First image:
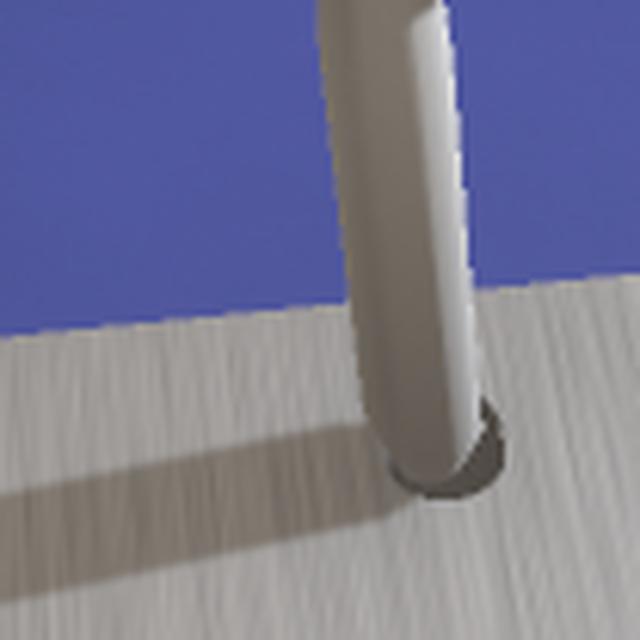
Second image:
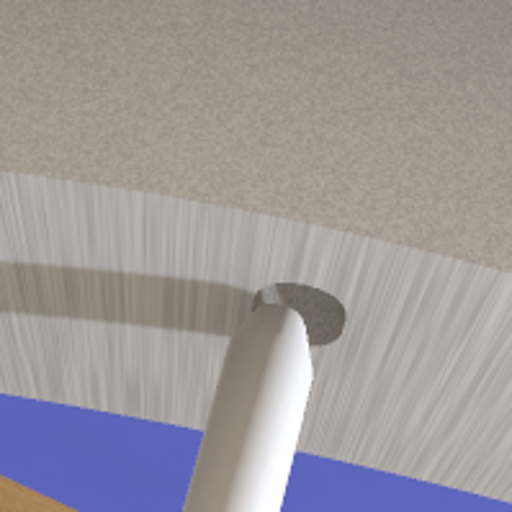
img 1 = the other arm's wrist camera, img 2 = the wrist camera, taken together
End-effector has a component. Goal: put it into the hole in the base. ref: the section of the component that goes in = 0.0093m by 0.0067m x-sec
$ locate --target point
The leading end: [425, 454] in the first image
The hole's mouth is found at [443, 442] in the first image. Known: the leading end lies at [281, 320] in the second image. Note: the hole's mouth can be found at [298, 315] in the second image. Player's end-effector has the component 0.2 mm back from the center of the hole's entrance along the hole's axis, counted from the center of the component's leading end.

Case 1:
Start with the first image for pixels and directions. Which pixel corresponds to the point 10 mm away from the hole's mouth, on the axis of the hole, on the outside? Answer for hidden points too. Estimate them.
[440, 342]

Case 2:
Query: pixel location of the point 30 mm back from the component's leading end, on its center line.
[393, 133]

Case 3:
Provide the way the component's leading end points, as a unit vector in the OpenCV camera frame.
[-0.04, 0.69, 0.73]

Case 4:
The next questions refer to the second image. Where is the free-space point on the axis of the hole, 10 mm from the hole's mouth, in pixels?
[278, 415]

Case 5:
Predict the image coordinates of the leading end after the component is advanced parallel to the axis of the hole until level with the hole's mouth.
[281, 318]

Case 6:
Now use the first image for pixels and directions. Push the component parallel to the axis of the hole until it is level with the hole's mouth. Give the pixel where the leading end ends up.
[425, 456]

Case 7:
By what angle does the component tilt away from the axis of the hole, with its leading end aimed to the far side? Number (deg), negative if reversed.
0

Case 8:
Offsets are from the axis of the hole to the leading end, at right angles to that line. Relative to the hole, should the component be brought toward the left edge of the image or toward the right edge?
It should be brought toward the right edge.

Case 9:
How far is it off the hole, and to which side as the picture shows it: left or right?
1.2 mm to the left

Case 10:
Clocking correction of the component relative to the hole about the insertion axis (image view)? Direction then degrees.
CW 20 deg

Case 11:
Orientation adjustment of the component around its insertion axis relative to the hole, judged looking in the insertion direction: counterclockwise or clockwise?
clockwise

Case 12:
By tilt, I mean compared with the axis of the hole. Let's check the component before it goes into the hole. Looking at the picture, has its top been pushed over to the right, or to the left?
Left

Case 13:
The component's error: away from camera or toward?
Toward the camera.

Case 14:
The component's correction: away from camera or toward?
Away from the camera.
